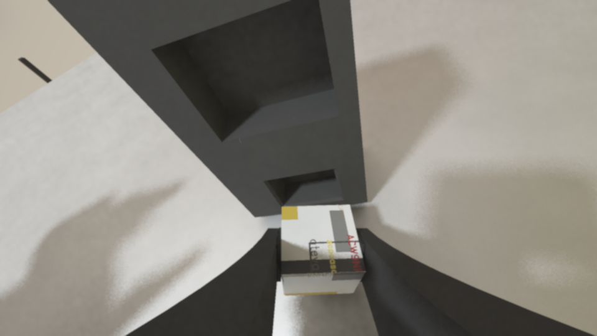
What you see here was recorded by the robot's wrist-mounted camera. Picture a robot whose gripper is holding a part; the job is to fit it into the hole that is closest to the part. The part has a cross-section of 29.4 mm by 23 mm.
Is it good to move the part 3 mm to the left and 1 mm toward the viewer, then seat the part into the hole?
Not yet. Tilt the part's back end 2° to the left and 6° away from the viewer, pivoting on its leading end. Roll it 16° anticlockwise, as seen from its back end. Then make that move, and push it straight in.
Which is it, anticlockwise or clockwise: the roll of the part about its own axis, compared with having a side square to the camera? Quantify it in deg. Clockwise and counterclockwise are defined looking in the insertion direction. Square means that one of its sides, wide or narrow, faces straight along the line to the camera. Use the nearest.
Clockwise, 7°
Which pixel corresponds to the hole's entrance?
[305, 191]
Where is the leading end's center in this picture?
[314, 218]
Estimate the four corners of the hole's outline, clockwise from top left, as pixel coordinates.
[266, 182], [333, 170], [341, 199], [283, 207]
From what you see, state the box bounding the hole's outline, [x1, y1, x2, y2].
[266, 170, 341, 207]
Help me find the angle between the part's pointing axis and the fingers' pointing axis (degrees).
34°
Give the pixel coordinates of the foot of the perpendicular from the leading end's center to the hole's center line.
[306, 217]
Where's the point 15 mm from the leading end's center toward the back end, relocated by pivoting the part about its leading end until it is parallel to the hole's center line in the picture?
[315, 251]
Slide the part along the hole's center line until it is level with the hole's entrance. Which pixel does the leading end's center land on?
[312, 192]
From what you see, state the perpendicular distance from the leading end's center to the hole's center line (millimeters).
4 mm
